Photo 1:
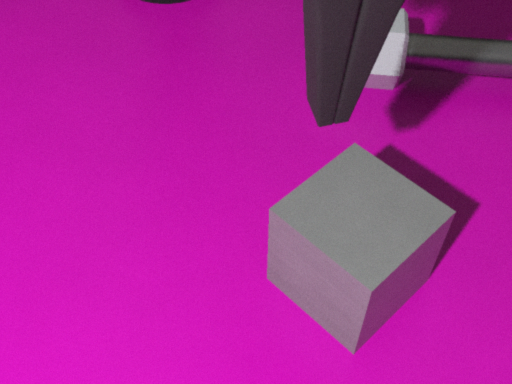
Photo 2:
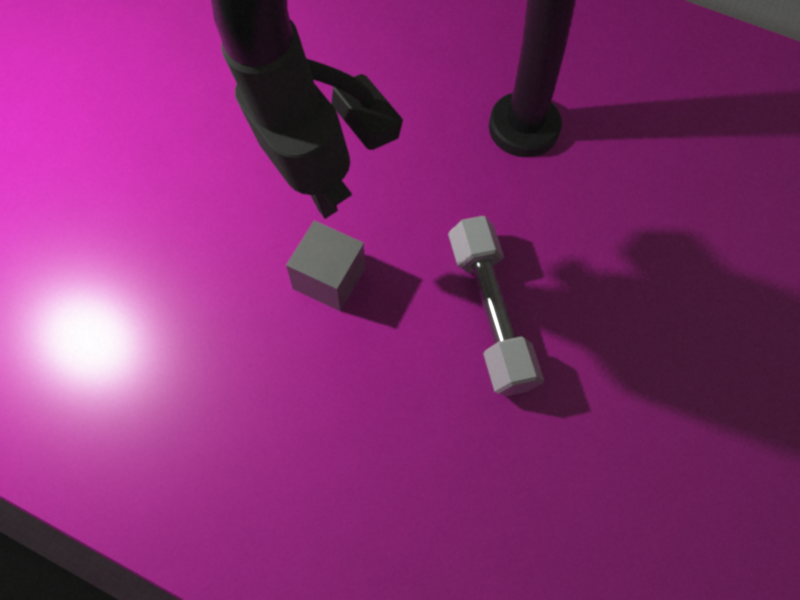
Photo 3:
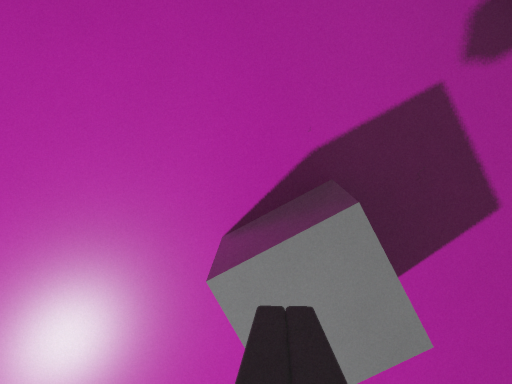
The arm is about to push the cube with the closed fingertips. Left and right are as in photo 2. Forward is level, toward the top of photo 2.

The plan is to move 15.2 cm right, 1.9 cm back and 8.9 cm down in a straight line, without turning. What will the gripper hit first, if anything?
The dumbbell
